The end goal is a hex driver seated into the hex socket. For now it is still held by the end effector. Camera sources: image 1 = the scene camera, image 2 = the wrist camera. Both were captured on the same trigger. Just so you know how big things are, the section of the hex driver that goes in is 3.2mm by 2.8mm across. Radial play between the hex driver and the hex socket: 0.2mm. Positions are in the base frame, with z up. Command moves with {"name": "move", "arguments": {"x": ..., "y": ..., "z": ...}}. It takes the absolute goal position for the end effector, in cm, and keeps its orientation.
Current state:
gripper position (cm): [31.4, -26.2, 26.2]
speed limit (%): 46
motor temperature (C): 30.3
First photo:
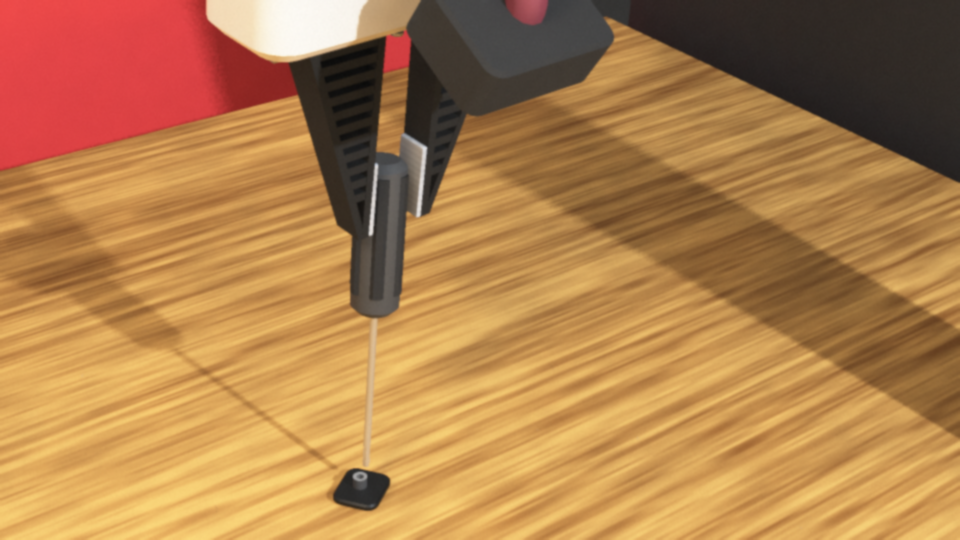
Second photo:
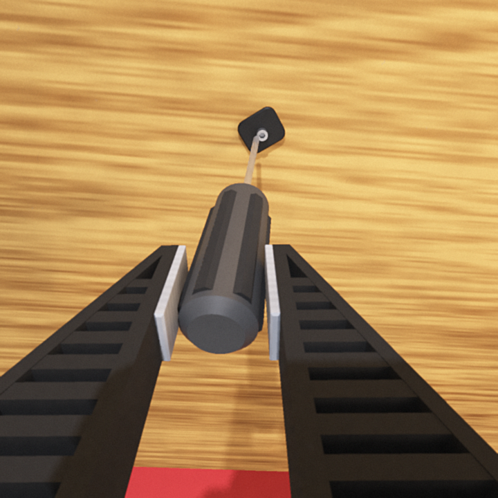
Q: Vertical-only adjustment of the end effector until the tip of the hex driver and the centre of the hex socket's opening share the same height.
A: {"name": "move", "arguments": {"x": 31.4, "y": -26.2, "z": 25.8}}
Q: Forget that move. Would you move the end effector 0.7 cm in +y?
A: {"name": "move", "arguments": {"x": 31.4, "y": -25.5, "z": 26.2}}
